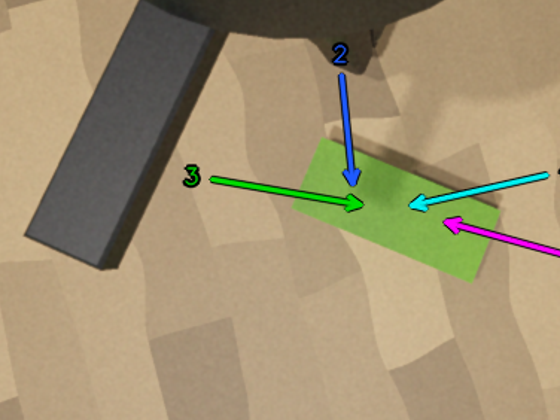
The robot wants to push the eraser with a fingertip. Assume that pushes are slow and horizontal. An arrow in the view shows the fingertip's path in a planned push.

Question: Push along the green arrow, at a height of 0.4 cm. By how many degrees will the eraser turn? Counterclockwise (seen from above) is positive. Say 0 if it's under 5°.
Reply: 0
